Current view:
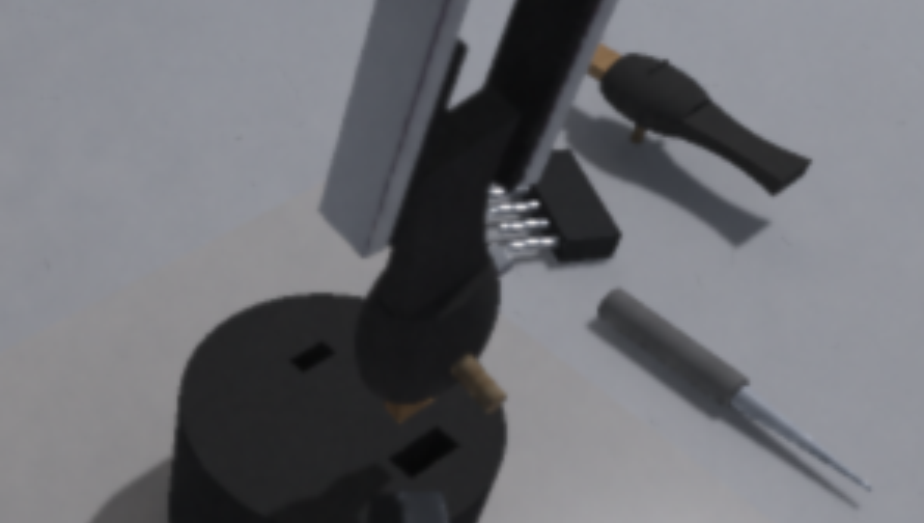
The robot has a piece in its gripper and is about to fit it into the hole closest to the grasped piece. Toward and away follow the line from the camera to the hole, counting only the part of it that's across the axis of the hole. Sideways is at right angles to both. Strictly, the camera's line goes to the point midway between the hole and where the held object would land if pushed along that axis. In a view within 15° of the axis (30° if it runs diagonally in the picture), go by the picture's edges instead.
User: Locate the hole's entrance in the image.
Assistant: (424, 451)
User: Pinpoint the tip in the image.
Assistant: (416, 397)
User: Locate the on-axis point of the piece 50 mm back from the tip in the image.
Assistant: (435, 256)
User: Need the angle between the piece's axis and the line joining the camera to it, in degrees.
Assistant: 24.4 degrees
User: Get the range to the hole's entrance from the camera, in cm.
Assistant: 25.8 cm
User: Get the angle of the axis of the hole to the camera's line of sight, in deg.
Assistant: 41.7 degrees
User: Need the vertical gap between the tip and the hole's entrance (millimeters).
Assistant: 14.1 mm
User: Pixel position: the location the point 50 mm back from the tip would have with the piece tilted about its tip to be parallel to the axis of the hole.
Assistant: (484, 177)
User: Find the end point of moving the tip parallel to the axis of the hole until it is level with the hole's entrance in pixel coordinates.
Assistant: (401, 447)
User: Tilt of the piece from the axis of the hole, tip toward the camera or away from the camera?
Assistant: Away
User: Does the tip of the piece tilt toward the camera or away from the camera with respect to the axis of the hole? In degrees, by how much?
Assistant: Away, 19.7 degrees
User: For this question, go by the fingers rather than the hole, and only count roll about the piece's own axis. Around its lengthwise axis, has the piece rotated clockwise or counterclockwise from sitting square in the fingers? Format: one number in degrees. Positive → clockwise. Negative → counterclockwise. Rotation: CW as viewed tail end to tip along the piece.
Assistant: -0.6
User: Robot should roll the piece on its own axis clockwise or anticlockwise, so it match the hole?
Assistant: anticlockwise
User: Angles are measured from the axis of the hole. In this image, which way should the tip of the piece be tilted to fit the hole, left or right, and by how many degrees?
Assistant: Left, 3.7 degrees
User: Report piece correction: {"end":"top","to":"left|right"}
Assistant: {"end":"top","to":"right"}
